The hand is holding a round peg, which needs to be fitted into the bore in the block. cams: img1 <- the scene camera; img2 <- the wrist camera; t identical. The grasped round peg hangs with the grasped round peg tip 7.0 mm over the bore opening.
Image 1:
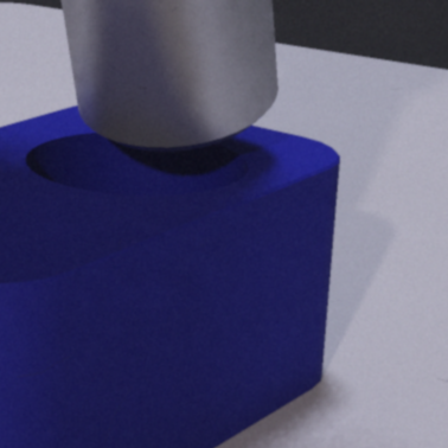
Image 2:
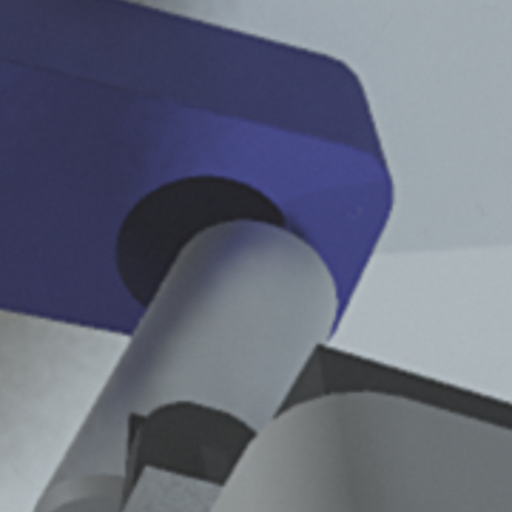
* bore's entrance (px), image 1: [137, 161]
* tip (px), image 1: [179, 105]
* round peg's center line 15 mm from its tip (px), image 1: [169, 17]
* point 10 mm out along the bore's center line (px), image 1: [139, 96]
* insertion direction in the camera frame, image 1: [-0.04, 0.93, 0.35]
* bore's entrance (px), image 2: [204, 255]
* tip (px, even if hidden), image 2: [255, 290]
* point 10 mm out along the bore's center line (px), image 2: [206, 287]
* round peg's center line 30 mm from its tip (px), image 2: [211, 389]
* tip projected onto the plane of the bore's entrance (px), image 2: [253, 268]
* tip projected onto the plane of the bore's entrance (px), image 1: [177, 149]

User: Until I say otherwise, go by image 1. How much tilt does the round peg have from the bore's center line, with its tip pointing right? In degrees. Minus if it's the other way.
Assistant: 8.2

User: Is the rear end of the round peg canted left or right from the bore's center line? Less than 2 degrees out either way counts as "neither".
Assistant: left

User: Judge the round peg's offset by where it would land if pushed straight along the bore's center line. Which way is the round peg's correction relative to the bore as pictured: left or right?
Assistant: Left

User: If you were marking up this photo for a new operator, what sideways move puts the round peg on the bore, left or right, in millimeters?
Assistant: Left, 6 mm

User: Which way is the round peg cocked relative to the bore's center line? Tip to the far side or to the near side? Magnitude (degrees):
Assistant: far side, 15.6 degrees

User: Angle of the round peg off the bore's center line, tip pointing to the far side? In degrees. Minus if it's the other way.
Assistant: 15.6

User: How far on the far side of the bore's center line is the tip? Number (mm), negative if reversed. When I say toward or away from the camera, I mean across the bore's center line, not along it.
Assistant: 8

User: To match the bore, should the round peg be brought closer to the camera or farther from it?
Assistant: Closer

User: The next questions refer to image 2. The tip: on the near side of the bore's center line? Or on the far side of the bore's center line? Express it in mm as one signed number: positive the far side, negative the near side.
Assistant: 4

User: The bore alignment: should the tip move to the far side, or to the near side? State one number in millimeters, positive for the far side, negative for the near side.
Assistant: -4
